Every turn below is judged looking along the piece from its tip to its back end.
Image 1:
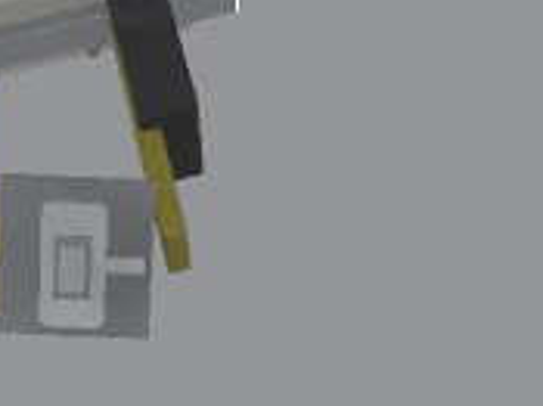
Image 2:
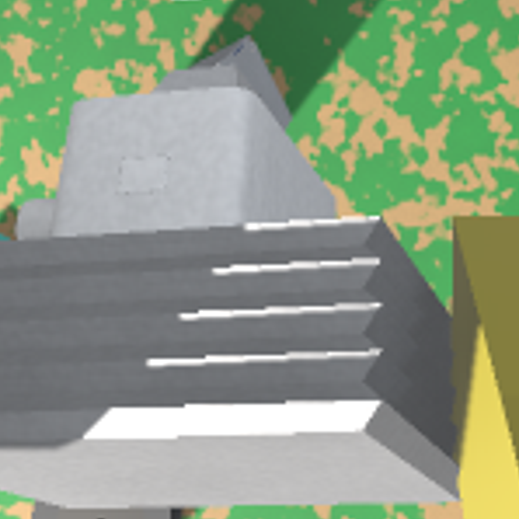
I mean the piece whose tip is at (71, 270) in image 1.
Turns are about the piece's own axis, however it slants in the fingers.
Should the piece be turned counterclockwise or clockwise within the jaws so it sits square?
counterclockwise

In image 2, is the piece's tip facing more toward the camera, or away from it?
away
